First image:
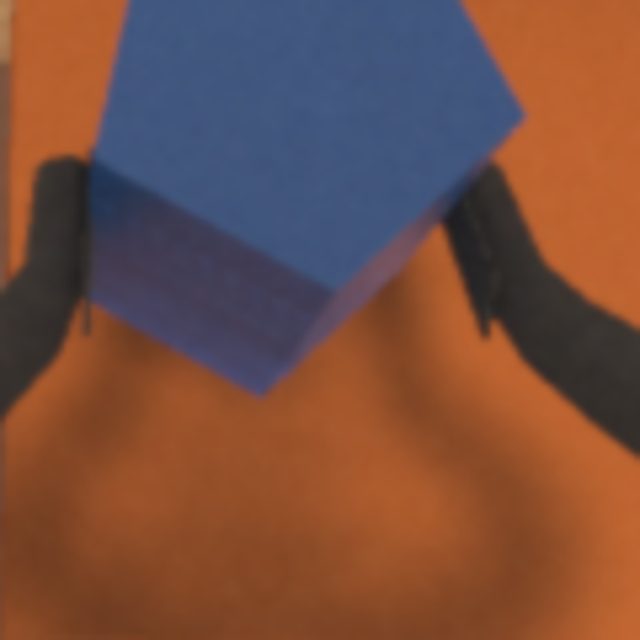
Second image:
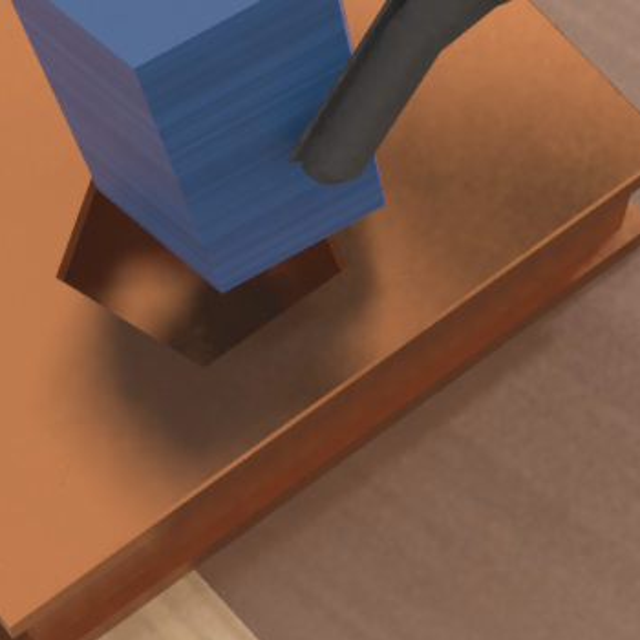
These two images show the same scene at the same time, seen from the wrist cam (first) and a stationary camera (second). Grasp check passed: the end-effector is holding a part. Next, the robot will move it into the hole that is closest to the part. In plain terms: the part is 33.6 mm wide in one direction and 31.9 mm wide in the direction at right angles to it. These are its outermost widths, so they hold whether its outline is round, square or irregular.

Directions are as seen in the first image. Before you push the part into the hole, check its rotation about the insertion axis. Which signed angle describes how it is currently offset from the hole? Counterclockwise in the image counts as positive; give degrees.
-11°
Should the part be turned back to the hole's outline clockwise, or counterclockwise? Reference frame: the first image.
counterclockwise
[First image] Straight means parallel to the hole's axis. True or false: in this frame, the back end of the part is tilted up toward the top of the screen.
True
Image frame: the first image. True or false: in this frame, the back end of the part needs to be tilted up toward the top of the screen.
False
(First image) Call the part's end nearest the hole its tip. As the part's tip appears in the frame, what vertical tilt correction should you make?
Tip tilted up
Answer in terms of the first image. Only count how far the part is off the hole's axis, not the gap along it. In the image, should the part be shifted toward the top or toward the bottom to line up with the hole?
Toward the top
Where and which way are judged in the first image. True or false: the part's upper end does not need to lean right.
true
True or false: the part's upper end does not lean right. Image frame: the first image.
false
